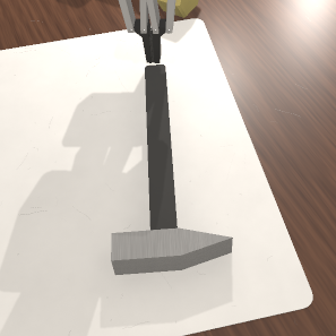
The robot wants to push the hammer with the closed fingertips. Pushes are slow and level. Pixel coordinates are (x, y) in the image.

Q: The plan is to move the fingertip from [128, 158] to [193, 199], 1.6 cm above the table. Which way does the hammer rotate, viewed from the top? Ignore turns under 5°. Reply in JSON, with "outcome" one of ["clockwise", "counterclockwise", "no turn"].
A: {"outcome": "clockwise"}
